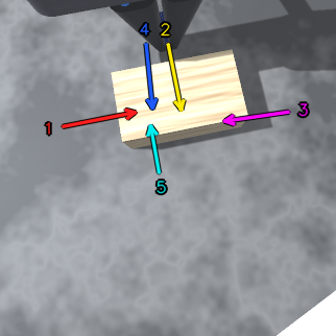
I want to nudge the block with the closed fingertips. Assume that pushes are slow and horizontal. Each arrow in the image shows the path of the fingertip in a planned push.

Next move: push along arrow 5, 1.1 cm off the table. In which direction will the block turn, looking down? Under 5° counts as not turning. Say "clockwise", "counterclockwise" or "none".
clockwise
